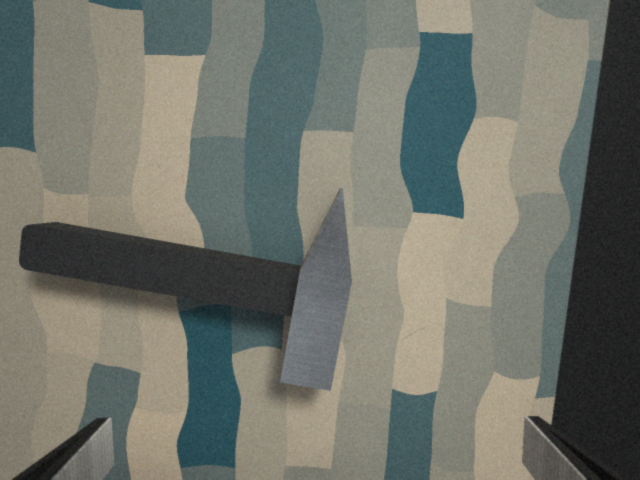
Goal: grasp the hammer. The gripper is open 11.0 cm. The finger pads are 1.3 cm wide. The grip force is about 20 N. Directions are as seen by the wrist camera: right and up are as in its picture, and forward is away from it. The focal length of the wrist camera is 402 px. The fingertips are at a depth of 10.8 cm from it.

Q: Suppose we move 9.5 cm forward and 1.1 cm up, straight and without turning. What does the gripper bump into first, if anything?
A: Nothing

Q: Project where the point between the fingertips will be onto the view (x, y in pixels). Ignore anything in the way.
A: (318, 325)

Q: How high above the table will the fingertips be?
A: 3.7 cm
